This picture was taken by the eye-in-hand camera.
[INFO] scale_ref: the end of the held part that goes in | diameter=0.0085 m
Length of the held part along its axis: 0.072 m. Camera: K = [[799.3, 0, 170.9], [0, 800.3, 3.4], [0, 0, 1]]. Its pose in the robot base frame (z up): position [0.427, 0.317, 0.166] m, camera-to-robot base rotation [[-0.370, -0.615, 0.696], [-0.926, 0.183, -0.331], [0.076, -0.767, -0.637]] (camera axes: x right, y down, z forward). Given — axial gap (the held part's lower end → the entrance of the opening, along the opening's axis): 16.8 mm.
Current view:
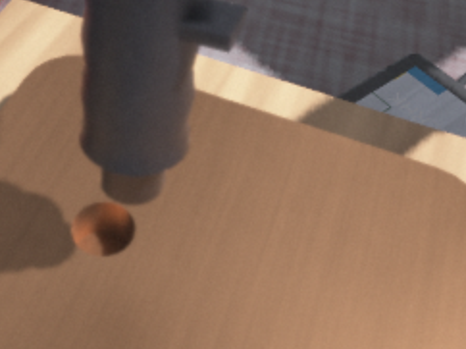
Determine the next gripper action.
Tilt the held part's rear end 9° closer to the camera, pivoting on its lower end. Move the held part 3.6 mm left and 4.6 mm farther from the camera. Then guide it straight in.
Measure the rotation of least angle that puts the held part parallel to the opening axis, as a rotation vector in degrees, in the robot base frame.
[-3, -9, 0]
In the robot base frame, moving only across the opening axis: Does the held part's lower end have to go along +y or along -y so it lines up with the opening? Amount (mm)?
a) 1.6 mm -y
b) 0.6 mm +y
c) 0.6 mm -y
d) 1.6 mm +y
d
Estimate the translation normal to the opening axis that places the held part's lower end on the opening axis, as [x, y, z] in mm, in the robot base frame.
[5.5, 1.6, 0.0]
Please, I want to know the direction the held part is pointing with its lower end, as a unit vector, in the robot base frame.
[-0.15, 0.05, -0.99]
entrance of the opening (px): (103, 228)
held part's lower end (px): (132, 182)
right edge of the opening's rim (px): (135, 229)
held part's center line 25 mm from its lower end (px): (141, 18)
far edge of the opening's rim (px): (105, 201)
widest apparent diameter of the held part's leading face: 62 px
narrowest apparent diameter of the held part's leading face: 44 px
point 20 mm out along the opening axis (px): (107, 138)
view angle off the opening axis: 35°
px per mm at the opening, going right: 6.8
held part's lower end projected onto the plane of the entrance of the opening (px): (126, 256)
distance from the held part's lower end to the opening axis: 5.8 mm
